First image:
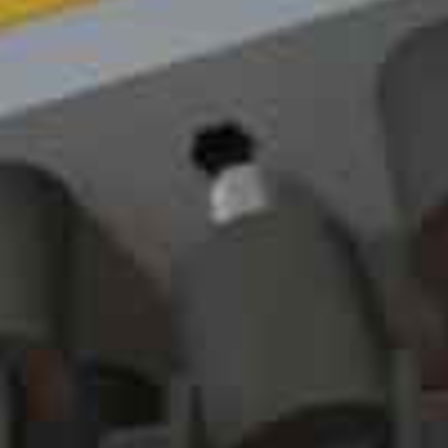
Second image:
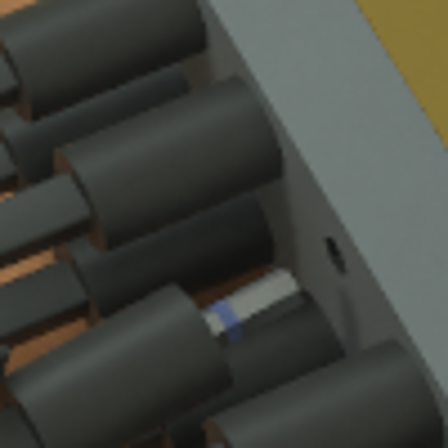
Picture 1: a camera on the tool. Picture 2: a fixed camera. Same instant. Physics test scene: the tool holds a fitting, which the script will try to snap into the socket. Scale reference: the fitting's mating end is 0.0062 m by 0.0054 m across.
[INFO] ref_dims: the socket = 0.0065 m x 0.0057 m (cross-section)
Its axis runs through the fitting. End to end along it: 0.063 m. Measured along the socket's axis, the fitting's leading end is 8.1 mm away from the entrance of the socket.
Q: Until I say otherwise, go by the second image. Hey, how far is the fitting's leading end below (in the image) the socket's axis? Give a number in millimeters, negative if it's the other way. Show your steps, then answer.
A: Tip at (291, 286), socket at (335, 256)
Gap along the axis ≈ 8.1 mm
Pushed straight in, it lands at (340, 264)
Its miss has a component of 9.5 px toward the bottom of the picture
Scale that way ≈ 6.98 px/mm
Offset = 9.5 / 6.98 = 1.4 mm
Answer: 1.4

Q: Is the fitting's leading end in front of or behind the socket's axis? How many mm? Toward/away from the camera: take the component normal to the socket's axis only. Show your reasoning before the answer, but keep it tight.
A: The second image: tip at (291, 286), socket at (335, 256)
The first image: tip at (242, 189), socket at (223, 151)
Let g be the gap along the axis, d the offset away from the second image's camera, and s the offset downward in the second image
s ≈ 1.4 mm
In the second image it looks 7.6 mm out along the axis: 0.96 g + 0.28 d = 7.6
In the first image it looks 3.7 mm out along the axis: 0.5 g + 0.85 d + 0.16 s = 3.7
Solving: g = 8.1 mm, d = -0.7 mm
Answer: 0.7 mm in front

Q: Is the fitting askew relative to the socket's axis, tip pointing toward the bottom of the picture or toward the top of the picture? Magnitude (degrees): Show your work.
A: Tip at (291, 286)
30 mm back along its center line: (115, 382)
If it were straight, that would be at (106, 366)
The difference has a component of 18.8 px toward the bottom of the picture
At about 7.09 px/mm, that's 18.8 / 7.09 = 2.7 mm
Its rear end leans asin(2.7 / 30) = 5° that way, so its tip points toward the top of the picture
Answer: 5 degrees up

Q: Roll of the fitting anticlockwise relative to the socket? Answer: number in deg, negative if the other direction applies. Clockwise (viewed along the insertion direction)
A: -9

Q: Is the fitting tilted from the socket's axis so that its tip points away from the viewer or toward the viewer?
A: away

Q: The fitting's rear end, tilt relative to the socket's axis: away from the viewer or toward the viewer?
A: toward

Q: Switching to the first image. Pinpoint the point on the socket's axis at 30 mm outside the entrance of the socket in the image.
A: (238, 325)

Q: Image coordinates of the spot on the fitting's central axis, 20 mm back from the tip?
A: (274, 302)

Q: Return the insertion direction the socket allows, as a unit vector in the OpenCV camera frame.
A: [-0.08, -0.57, 0.82]

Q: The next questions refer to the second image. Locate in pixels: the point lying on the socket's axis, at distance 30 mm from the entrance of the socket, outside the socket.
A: (151, 336)

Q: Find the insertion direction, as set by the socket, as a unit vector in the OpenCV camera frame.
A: [0.91, -0.35, 0.24]

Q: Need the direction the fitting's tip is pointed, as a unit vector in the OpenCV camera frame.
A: [0.86, -0.42, 0.28]

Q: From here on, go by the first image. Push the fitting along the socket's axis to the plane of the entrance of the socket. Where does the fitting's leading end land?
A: (238, 146)
